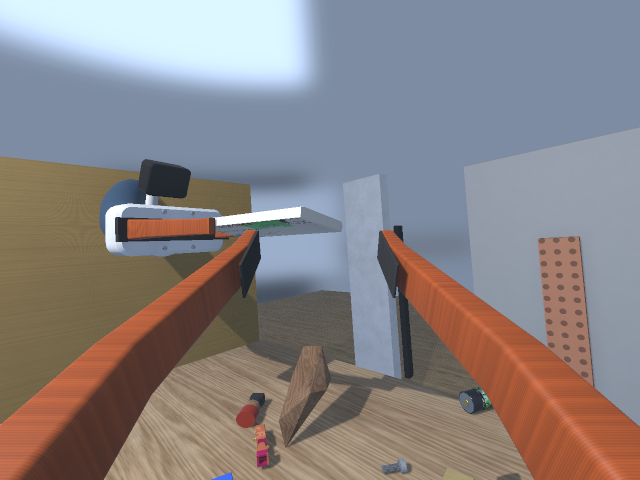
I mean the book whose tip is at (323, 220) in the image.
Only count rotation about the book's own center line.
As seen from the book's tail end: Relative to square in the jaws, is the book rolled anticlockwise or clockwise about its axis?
Anticlockwise
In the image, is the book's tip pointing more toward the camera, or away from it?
Toward
